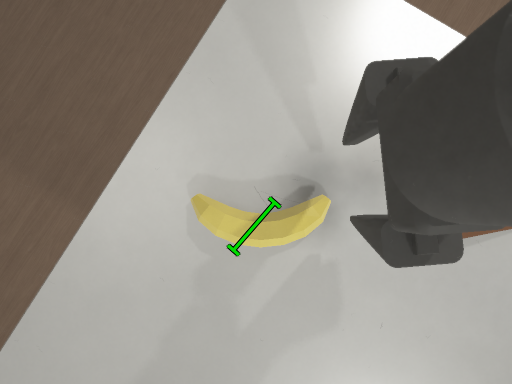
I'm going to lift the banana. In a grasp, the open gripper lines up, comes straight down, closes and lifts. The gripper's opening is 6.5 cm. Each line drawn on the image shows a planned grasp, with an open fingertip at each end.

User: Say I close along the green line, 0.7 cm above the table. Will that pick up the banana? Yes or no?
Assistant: Yes
